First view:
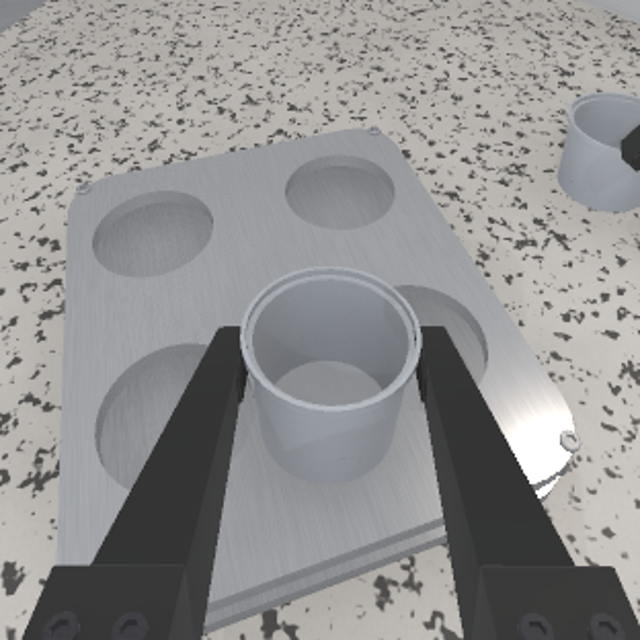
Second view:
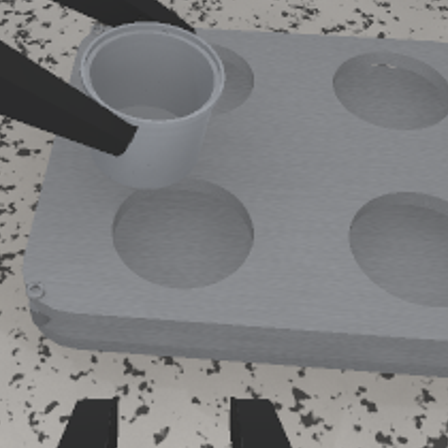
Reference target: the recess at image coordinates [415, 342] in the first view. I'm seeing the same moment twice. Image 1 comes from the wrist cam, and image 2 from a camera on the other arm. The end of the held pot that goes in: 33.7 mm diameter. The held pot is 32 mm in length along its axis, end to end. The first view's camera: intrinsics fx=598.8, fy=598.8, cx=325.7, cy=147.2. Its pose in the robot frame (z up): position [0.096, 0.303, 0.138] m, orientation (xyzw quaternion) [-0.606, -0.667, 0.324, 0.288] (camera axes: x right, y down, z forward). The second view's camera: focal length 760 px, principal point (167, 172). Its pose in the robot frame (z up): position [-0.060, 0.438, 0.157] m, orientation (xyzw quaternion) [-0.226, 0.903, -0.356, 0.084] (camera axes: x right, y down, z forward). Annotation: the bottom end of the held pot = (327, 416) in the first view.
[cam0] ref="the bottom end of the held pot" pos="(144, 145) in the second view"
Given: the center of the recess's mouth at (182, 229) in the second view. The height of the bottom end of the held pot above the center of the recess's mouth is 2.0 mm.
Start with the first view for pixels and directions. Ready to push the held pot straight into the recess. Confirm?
Not yet. Swing the held pot's tail end 6 degrees to the near side, pivoting on its leading end. Shift the held pot 21 mm right and 25 mm to the far side. Then push it straight in.
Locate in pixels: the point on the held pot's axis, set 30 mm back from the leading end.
(330, 334)
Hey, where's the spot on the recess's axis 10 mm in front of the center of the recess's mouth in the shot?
(418, 320)
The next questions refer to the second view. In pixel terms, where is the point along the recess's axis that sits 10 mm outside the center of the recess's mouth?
(183, 206)
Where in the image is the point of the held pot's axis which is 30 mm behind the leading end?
(152, 74)
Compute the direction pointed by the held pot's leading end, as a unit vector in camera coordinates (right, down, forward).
[-0.10, 0.63, 0.77]
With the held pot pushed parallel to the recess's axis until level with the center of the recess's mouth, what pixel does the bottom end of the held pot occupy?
(144, 150)
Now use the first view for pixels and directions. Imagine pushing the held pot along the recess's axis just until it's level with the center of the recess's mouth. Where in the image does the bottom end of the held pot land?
(327, 420)
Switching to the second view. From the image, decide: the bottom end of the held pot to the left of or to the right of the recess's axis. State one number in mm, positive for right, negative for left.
-11
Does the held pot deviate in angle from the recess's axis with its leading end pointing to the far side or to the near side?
Far side
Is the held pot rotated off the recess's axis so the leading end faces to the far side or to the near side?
Far side
